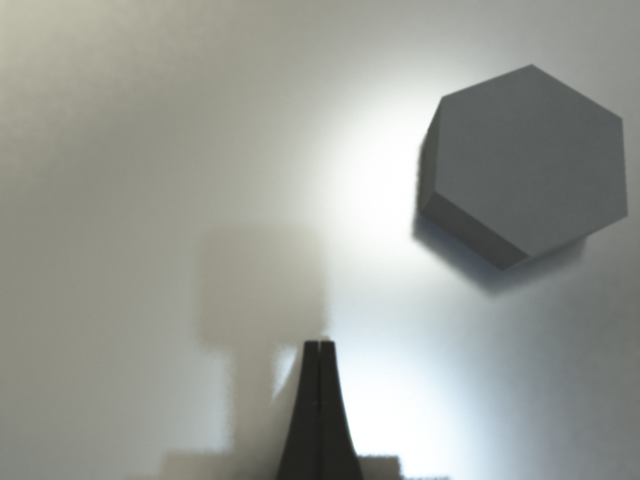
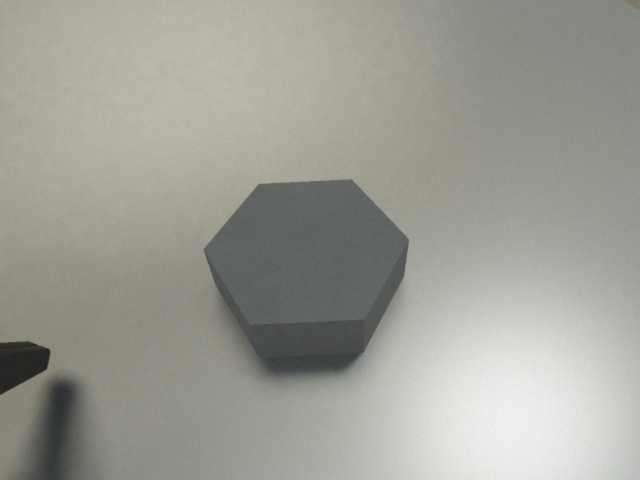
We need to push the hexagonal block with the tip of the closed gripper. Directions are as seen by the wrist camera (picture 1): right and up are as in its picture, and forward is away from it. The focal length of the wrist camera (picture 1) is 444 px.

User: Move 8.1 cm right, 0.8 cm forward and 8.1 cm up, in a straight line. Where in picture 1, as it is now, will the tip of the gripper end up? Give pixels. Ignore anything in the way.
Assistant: (589, 72)

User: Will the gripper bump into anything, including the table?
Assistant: Yes.

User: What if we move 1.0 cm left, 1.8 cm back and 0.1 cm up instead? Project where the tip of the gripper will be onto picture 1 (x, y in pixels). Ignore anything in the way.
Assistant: (278, 361)
